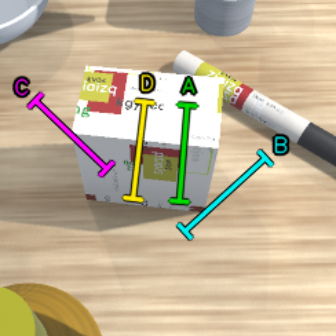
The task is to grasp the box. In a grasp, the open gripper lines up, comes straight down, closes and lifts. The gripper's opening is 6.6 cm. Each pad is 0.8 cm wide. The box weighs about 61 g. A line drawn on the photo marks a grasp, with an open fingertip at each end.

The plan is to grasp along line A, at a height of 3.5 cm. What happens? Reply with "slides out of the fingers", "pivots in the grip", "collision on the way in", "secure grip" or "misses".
secure grip
